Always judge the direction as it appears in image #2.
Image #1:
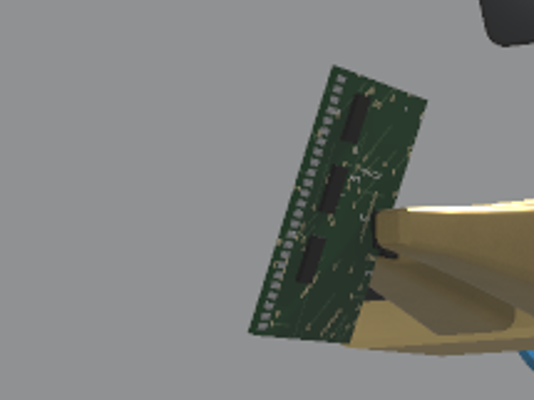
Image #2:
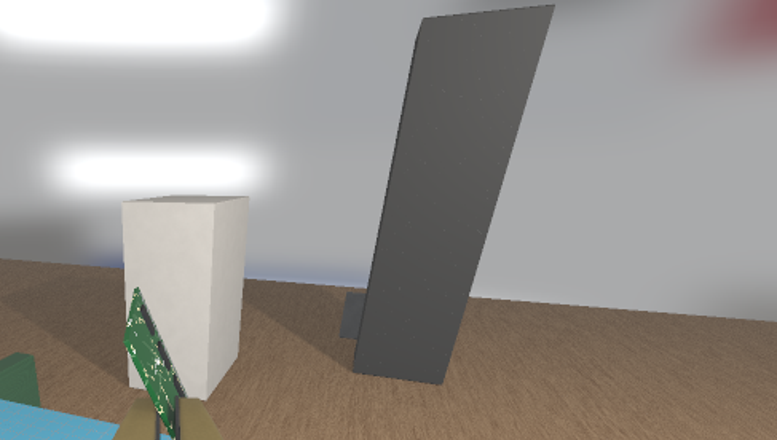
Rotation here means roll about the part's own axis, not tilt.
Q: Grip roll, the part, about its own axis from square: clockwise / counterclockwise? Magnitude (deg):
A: counterclockwise, 22 degrees
